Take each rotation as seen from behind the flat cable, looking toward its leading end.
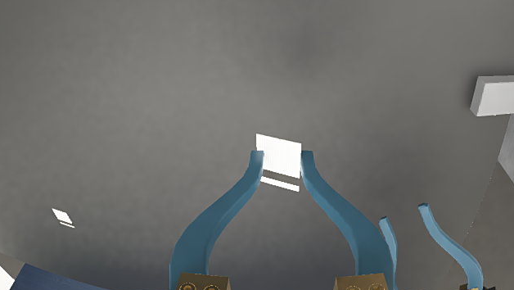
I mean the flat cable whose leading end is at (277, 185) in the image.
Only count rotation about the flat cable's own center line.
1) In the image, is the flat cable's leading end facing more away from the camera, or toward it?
away
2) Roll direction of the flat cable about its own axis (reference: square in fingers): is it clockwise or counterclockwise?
clockwise
